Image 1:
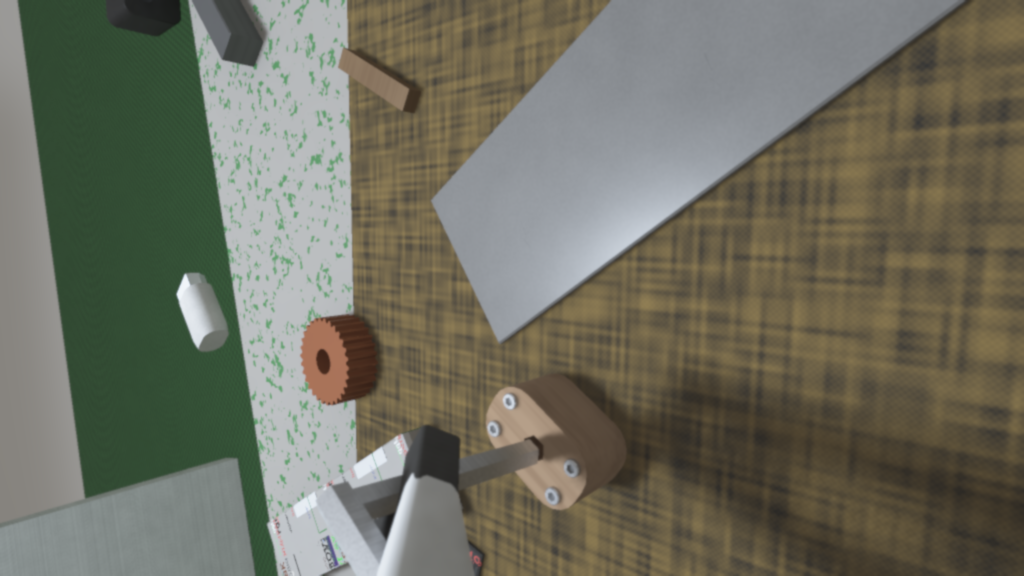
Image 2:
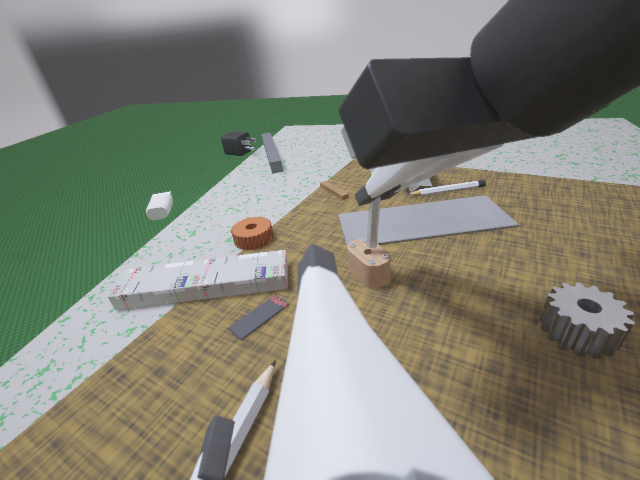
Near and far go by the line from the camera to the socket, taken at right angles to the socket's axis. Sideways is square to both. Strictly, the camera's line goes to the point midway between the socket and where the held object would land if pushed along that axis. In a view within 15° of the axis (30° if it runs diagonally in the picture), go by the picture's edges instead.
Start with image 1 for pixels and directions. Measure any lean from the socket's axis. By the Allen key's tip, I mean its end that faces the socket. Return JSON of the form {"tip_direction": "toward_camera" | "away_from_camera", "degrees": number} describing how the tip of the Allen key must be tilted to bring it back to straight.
{"tip_direction": "toward_camera", "degrees": 5.2}
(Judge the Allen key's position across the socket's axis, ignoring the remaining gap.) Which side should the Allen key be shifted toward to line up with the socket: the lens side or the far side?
the far side
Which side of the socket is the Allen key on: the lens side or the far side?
the lens side
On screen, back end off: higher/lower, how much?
Higher, 4.6°
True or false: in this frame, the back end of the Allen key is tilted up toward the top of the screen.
True
